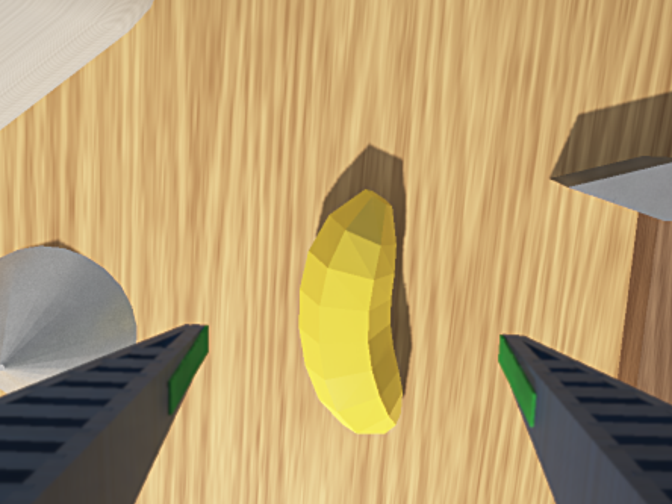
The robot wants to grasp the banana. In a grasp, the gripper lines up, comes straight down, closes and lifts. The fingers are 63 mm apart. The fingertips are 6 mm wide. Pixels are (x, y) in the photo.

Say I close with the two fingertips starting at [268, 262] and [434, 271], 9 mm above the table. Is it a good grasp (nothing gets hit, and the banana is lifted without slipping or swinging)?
Yes
